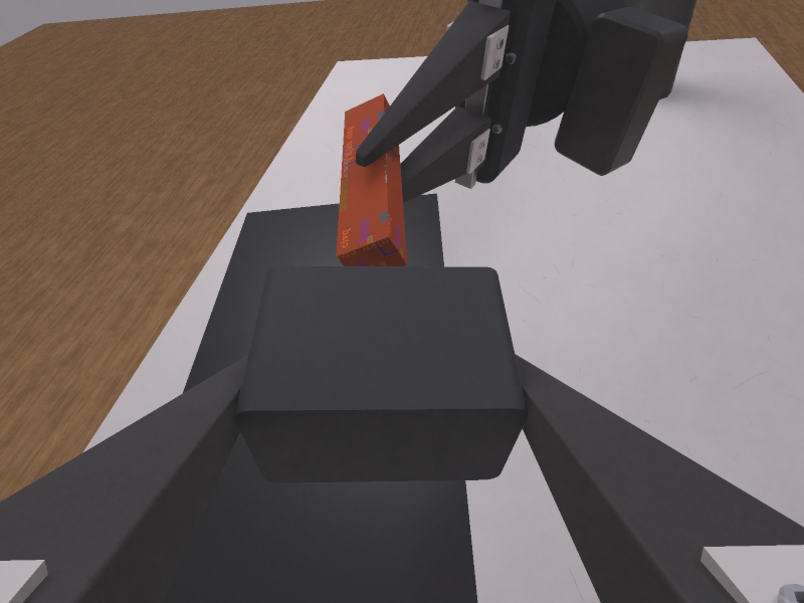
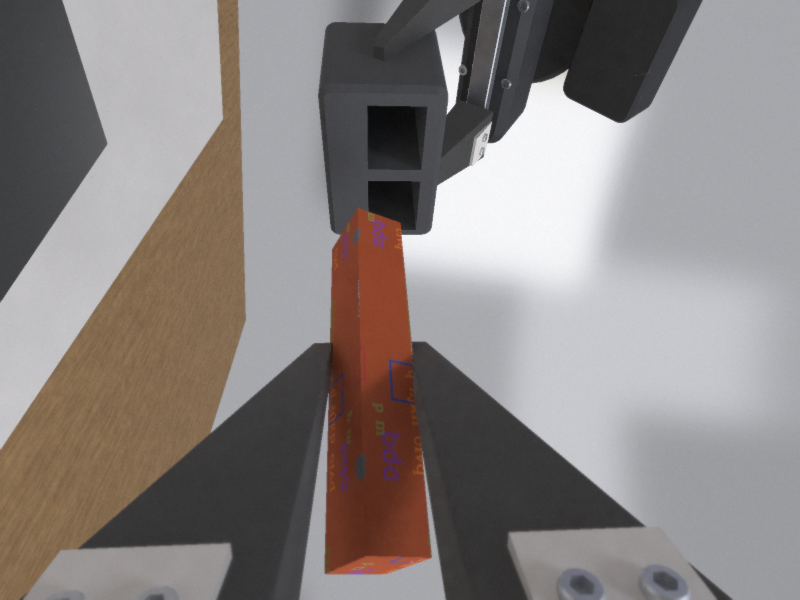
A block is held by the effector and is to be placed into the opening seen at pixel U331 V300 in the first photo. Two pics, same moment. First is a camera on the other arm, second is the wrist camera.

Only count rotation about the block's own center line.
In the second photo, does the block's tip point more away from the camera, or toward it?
Away

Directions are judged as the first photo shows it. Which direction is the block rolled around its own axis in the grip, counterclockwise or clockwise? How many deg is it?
Counterclockwise, 26°

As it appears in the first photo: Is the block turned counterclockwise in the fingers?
Yes

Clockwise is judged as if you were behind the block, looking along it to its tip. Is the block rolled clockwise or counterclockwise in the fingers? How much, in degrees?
Clockwise, 26°

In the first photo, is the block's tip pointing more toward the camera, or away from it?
Toward
